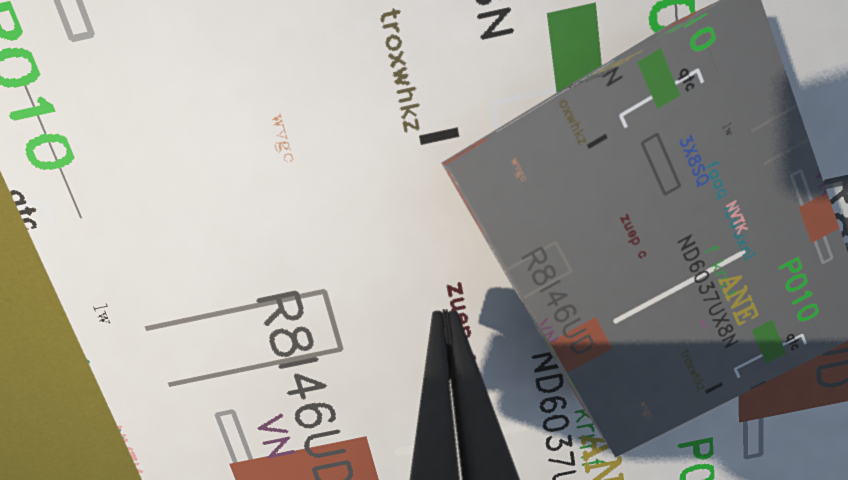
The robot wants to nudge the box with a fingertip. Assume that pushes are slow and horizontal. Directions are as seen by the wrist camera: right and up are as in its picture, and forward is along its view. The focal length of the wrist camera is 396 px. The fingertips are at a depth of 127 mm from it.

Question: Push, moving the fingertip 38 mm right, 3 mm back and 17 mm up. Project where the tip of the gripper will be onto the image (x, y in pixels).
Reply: (565, 273)

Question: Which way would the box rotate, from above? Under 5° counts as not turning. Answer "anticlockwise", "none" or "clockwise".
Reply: none

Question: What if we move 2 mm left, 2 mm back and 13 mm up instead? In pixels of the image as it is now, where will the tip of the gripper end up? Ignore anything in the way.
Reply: (437, 286)
